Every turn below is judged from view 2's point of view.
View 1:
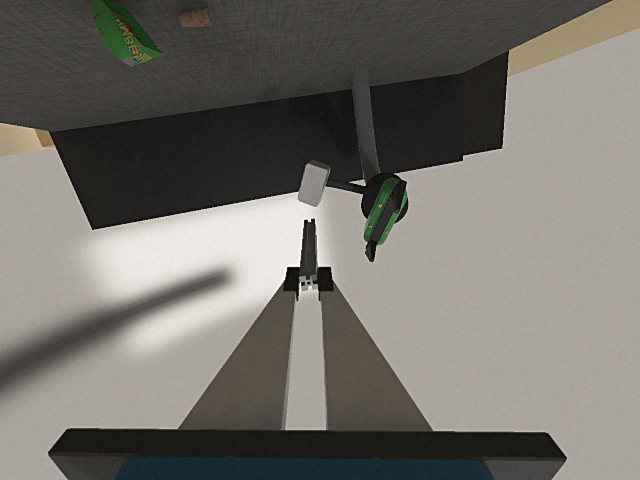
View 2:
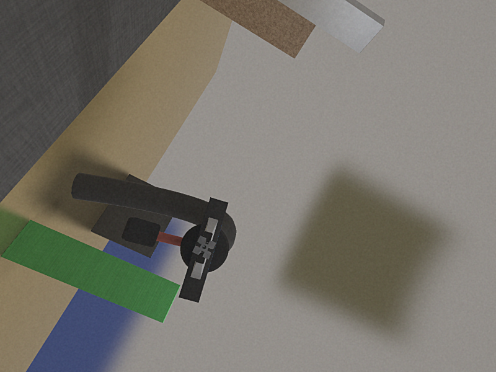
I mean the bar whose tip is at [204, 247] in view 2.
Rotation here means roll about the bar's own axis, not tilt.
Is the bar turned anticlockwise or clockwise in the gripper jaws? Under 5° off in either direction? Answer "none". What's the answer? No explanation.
clockwise
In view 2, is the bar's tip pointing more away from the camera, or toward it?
toward
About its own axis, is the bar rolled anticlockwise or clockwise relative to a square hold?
clockwise
